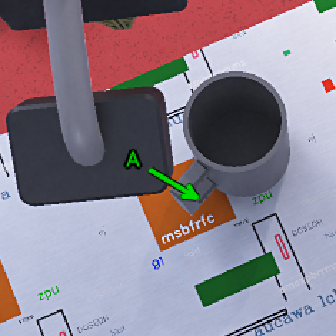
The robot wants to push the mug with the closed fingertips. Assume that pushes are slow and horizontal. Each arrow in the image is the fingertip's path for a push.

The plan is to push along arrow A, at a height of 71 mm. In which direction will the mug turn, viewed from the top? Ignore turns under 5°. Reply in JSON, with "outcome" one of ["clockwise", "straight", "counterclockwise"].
{"outcome": "counterclockwise"}
